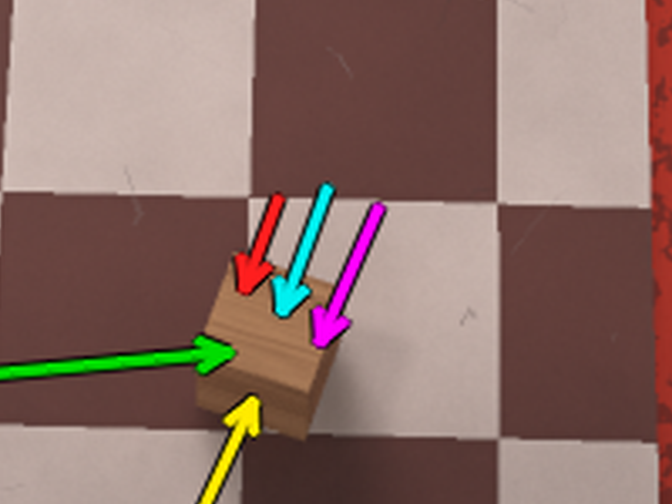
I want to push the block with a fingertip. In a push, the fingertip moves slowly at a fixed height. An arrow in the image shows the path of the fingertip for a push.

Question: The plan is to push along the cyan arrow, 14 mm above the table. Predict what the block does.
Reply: It slides along with almost no turn.
